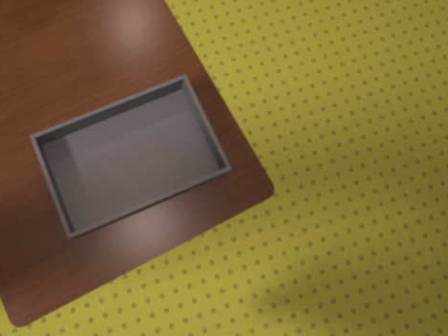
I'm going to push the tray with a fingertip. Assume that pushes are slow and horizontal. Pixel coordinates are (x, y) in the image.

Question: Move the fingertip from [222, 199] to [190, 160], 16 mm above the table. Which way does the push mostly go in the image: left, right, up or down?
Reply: up

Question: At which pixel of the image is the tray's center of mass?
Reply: [131, 157]

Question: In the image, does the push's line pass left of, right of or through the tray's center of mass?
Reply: Right of it

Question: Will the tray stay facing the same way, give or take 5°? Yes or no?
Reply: No
